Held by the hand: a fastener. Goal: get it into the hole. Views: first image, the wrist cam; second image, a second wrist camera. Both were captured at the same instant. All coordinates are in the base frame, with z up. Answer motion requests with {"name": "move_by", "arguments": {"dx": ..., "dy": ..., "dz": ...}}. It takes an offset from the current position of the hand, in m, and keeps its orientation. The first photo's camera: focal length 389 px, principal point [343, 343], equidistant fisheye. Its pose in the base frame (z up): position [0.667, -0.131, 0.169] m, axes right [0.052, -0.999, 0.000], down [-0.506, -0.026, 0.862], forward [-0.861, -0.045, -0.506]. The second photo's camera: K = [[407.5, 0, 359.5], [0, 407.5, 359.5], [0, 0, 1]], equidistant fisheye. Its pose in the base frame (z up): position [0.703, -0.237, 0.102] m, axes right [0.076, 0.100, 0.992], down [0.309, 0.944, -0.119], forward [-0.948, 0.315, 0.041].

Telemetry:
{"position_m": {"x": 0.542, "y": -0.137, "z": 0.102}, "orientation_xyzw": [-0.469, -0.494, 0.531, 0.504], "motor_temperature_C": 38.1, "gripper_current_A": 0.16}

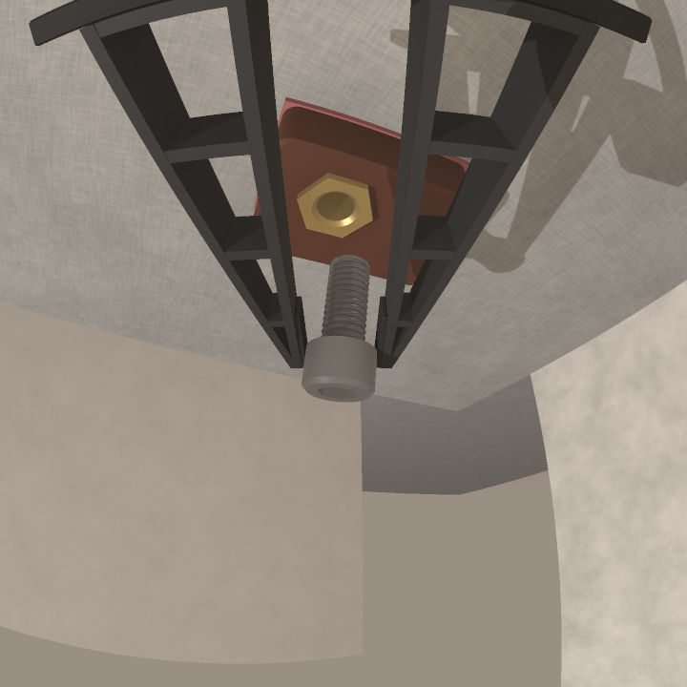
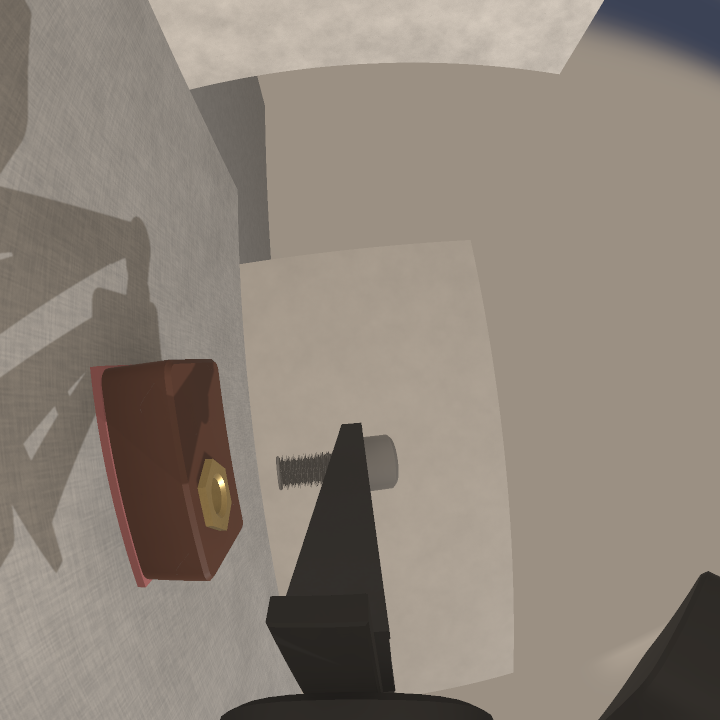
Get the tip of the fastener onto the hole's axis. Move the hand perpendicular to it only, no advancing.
{"name": "move_by", "arguments": {"dx": 0.005, "dy": 0.006, "dz": 0.000}}
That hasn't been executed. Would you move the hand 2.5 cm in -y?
{"name": "move_by", "arguments": {"dx": 0.000, "dy": -0.025, "dz": 0.000}}
